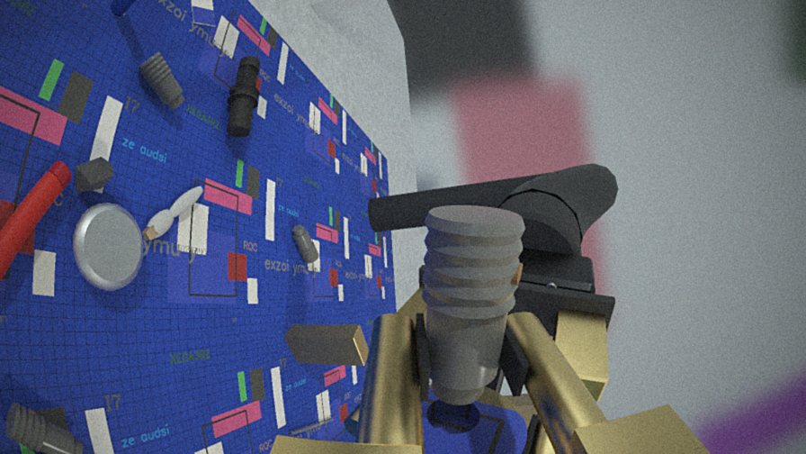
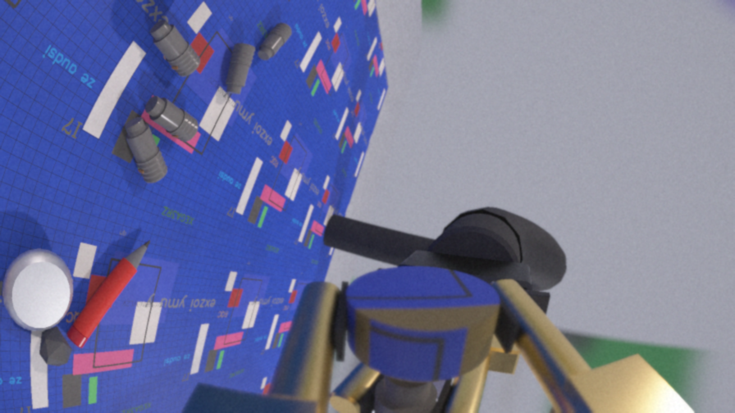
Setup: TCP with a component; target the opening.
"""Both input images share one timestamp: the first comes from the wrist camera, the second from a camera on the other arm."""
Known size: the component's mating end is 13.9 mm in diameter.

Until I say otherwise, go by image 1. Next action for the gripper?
It's lined up and straight, so guide it straight in.
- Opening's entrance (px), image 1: (453, 414)
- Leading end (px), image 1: (457, 388)
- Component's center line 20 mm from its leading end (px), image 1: (465, 324)
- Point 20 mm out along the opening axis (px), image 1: (461, 359)
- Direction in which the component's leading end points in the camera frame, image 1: [-0.02, 0.97, 0.24]
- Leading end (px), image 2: (408, 373)
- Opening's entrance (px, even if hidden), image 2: (411, 345)
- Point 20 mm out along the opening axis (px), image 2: (405, 396)
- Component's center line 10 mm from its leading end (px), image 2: (405, 397)
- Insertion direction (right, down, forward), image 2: [0.02, -0.99, -0.15]
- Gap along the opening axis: 1.01 cm
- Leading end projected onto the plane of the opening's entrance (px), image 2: (411, 345)
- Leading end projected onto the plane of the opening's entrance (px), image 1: (453, 414)
